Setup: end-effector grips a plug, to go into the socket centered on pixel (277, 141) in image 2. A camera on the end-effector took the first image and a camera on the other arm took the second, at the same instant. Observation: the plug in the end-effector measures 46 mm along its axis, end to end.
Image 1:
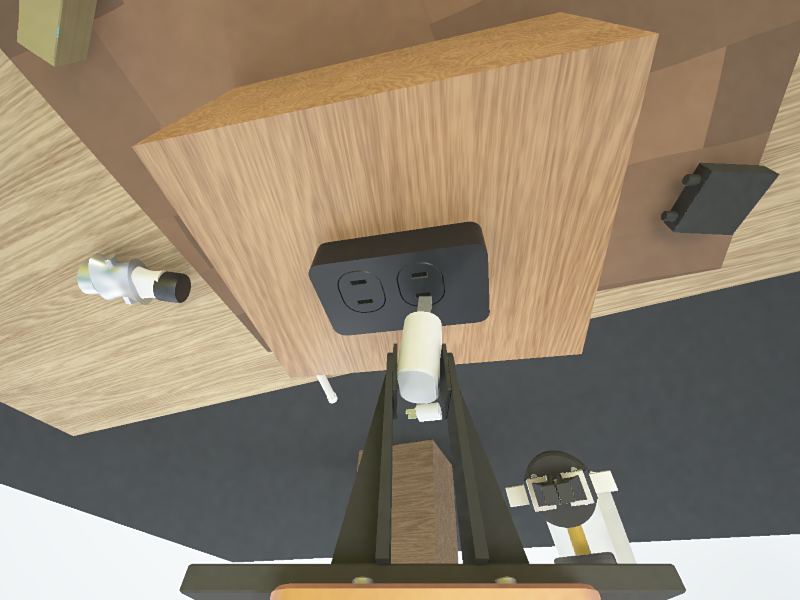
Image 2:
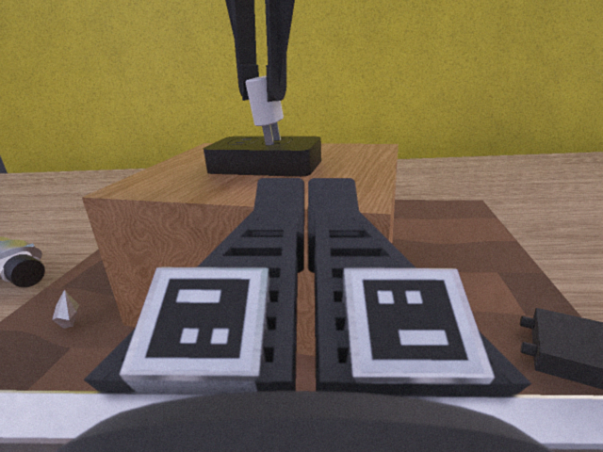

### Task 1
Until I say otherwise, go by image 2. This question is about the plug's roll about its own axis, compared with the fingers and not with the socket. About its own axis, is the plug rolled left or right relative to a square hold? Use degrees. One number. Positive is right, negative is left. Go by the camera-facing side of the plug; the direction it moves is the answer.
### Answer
+7
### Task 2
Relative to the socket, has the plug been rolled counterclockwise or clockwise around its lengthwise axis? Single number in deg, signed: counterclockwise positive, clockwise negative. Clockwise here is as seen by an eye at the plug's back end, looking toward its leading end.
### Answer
-5
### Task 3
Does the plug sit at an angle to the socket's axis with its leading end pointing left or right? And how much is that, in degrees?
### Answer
right, 6 degrees
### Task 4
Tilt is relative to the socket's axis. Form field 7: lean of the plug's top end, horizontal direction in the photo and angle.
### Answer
Left, 6°
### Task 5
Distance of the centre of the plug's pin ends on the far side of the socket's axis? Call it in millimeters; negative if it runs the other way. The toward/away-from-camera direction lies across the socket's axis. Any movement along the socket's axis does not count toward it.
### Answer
-12
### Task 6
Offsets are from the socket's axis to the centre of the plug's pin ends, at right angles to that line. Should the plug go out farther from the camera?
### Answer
Yes
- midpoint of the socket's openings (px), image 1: (421, 285)
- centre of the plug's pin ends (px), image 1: (426, 305)
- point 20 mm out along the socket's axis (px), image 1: (421, 315)
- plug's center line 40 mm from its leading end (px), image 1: (418, 375)
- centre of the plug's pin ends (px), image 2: (273, 142)
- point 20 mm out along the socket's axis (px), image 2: (275, 114)
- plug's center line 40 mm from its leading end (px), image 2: (262, 86)
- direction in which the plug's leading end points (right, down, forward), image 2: [0.16, 0.89, 0.43]
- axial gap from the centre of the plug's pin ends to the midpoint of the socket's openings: 1 mm
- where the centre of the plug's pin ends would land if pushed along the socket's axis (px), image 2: (273, 144)
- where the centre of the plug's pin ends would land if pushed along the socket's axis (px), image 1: (426, 303)
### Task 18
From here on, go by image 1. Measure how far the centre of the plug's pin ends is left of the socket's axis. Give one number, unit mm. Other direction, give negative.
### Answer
-3
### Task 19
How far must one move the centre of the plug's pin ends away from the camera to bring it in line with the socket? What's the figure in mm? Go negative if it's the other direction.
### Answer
-12
